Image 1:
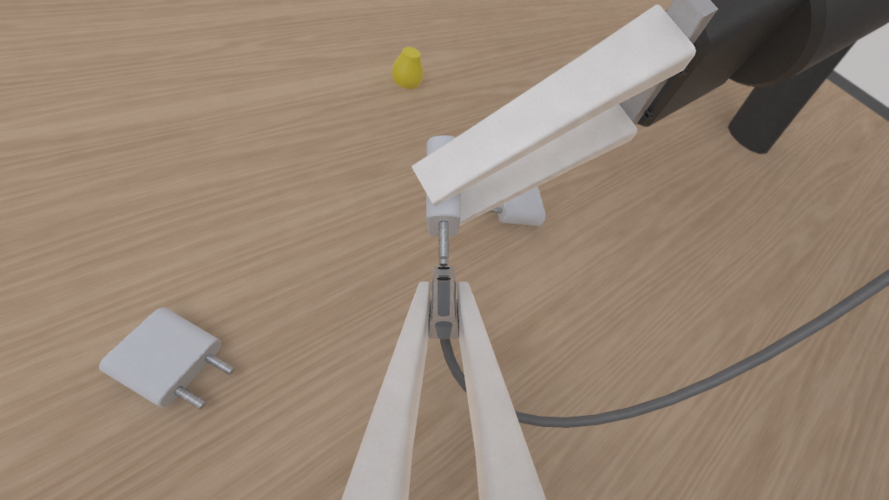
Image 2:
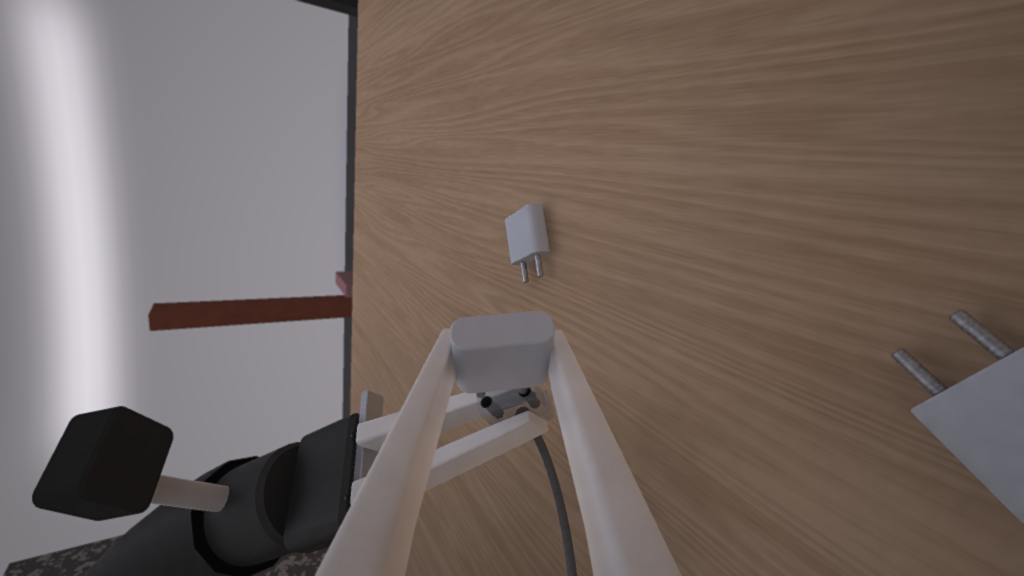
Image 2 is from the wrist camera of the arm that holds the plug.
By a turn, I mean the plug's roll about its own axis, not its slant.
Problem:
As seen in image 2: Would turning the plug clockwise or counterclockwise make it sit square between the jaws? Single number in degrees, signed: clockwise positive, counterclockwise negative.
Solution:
7.0

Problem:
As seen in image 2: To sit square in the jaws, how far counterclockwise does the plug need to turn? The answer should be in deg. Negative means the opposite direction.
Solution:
-7.0

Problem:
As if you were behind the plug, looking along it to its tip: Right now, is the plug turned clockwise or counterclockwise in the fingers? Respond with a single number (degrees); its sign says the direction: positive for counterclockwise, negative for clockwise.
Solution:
7.0

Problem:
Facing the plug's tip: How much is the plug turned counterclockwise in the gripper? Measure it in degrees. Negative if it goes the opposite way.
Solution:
-7.0
